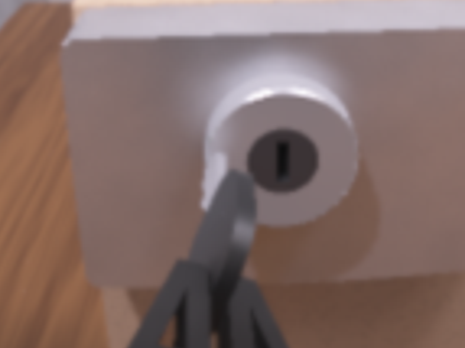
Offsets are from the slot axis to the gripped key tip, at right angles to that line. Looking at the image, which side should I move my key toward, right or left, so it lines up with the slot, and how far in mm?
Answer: Right, 14.1 mm
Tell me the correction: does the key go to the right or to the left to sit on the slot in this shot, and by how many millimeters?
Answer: To the right, 14.1 millimeters
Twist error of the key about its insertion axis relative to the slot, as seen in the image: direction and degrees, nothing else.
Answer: clockwise 23°
